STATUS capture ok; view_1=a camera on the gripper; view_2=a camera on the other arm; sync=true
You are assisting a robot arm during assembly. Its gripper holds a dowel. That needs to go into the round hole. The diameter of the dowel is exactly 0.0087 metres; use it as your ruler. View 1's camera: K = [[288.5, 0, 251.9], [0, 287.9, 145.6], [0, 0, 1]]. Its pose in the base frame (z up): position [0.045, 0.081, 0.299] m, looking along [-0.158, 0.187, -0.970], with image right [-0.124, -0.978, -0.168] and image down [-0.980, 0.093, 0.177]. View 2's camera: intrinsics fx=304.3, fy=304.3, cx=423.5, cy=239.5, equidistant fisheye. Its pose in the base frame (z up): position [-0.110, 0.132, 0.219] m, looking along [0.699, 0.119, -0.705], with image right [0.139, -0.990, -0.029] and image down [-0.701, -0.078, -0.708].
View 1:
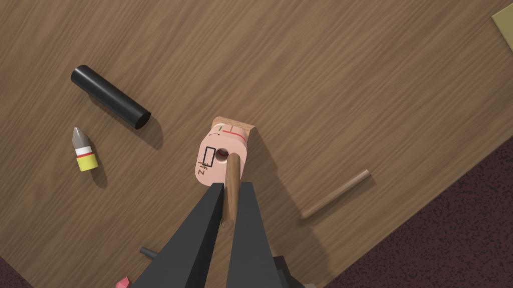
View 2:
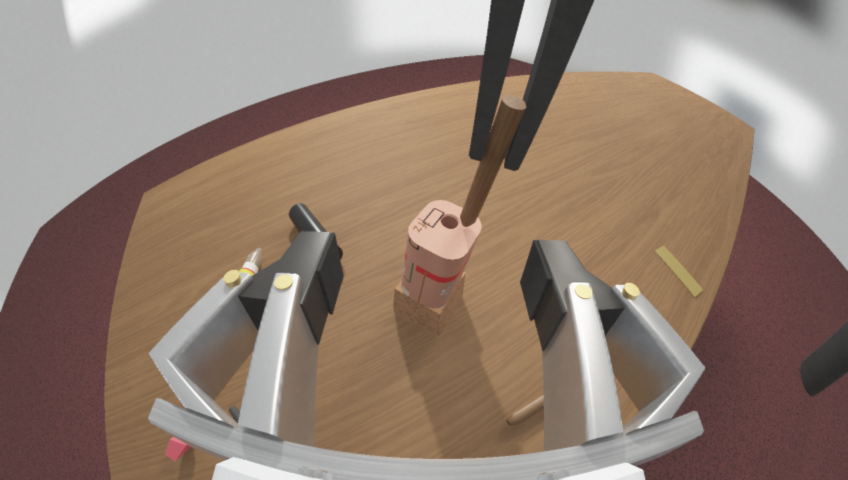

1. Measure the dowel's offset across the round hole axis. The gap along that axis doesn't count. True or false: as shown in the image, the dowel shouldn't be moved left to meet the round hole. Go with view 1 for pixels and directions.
False
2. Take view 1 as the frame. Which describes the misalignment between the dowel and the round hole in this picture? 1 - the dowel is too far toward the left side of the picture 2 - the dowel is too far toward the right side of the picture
2
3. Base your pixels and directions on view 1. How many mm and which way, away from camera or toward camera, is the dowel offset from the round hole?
3 mm toward the camera.
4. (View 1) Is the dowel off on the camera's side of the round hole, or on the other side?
the camera's side
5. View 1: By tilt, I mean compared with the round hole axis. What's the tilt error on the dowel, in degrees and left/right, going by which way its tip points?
5° left
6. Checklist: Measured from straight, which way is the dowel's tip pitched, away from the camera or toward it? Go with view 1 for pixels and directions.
The tip is pitched 9° toward the camera.
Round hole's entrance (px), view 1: [221, 155]
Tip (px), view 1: [233, 155]
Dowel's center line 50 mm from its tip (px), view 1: [232, 195]
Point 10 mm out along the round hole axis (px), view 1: [220, 159]
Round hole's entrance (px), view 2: [450, 221]
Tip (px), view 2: [465, 223]
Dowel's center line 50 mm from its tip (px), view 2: [493, 154]
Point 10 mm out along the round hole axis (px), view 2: [453, 207]
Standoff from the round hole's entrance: 0.1 cm
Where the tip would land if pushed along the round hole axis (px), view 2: [465, 225]
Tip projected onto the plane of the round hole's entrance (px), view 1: [234, 155]
